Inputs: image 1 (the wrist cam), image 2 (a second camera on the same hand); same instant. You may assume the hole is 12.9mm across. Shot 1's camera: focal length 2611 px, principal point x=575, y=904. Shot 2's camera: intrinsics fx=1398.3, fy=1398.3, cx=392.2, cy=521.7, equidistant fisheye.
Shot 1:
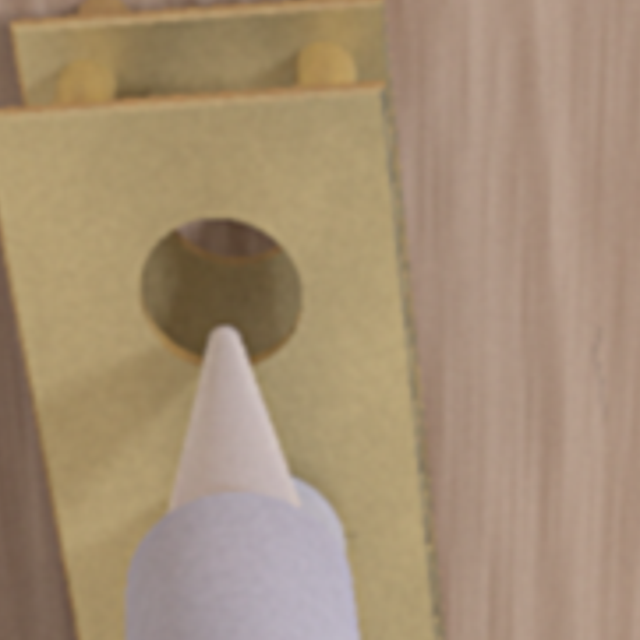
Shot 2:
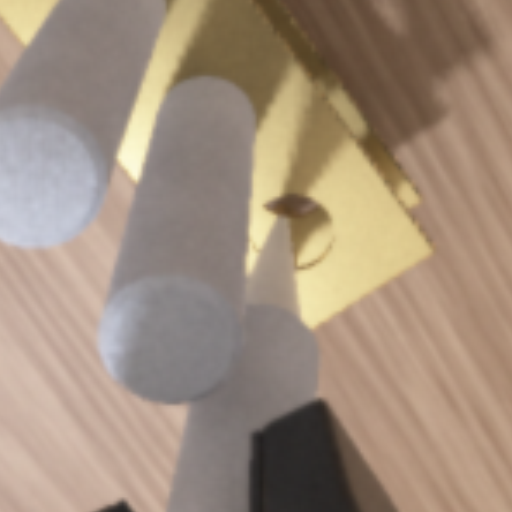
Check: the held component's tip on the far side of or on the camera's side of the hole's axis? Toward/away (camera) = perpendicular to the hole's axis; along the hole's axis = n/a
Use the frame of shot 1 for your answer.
far side
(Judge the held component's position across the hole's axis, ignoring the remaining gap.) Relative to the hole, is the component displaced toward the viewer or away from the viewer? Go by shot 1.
Away from the viewer
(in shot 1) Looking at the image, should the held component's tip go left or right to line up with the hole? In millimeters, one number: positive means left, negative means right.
0.7
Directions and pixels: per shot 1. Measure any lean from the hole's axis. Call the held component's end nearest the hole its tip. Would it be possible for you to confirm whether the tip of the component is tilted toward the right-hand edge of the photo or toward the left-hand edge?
It is tilted toward the left-hand edge.
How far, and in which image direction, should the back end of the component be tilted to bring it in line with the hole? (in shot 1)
4° to the left
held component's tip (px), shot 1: x=224, y=340
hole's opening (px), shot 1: x=221, y=295
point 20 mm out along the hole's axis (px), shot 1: x=208, y=402
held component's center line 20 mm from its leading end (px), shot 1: x=231, y=451
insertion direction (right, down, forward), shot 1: [-0.06, -0.58, 0.81]
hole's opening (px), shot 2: x=292, y=233
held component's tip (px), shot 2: x=281, y=222
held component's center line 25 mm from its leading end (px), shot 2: x=269, y=297
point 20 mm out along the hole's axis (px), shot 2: x=293, y=287
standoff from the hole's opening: 1.8 mm
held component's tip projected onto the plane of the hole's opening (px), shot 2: x=281, y=218
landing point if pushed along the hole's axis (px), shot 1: x=225, y=330
